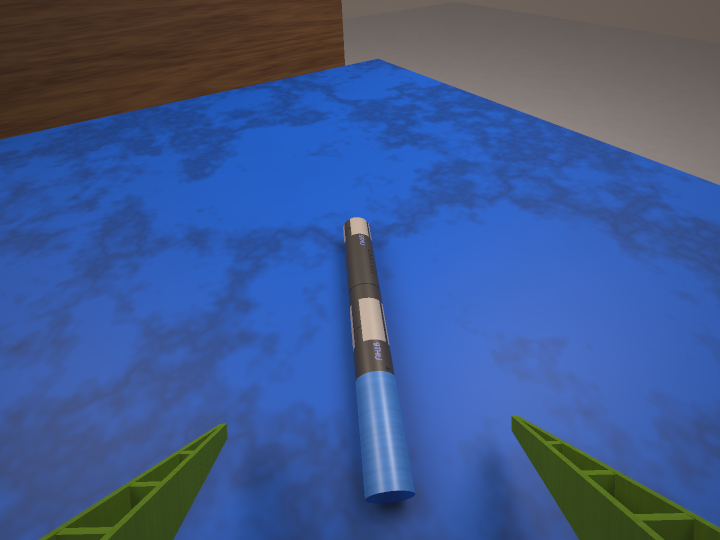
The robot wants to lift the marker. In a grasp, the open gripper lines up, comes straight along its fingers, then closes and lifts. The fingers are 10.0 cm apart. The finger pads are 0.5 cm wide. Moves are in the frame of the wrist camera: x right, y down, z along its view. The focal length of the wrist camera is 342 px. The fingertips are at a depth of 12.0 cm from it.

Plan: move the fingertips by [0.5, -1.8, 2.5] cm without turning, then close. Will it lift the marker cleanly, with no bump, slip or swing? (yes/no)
yes

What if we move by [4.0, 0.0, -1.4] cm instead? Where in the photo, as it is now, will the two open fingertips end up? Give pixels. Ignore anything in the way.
[337, 452] and [661, 443]

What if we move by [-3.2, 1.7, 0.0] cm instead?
[137, 477] and [421, 470]

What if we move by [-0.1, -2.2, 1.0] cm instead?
[236, 361] and [497, 354]
